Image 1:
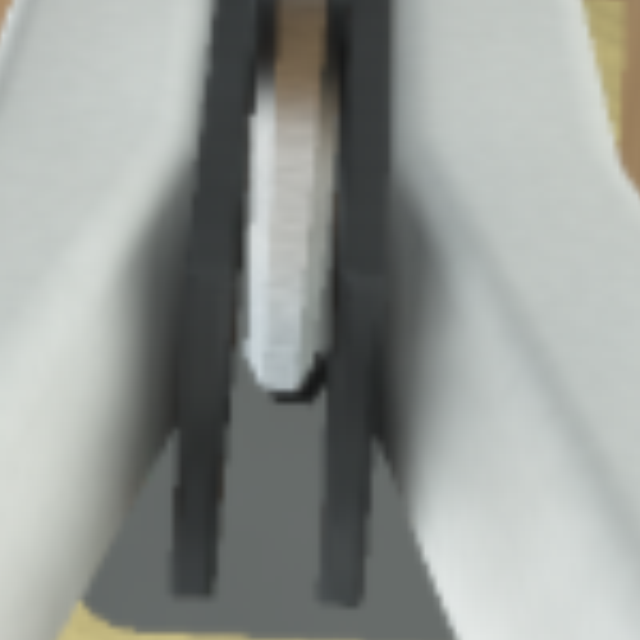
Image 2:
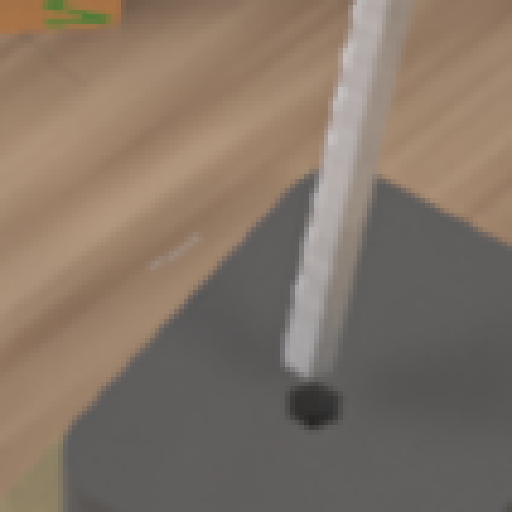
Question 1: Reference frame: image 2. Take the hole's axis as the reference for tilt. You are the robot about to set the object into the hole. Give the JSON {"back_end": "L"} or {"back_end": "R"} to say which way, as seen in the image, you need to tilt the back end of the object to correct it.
{"back_end": "L"}
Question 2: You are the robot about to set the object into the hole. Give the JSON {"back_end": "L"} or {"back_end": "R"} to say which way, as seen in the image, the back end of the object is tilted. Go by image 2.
{"back_end": "R"}
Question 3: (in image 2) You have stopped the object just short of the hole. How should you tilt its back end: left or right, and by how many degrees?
Left, 5°
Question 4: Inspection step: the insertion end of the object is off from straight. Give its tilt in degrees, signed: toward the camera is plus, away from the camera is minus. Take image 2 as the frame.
10°
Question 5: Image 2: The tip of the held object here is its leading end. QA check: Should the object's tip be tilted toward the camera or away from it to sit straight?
The tip should be tilted 10° away from the camera.
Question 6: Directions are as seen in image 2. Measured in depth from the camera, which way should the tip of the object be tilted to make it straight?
Away from the camera
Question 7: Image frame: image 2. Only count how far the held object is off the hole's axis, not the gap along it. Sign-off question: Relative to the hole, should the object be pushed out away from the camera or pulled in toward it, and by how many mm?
In toward the camera, 1 mm
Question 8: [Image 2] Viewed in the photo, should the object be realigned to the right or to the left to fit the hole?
Right
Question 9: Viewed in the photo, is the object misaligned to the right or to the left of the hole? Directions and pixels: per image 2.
Left
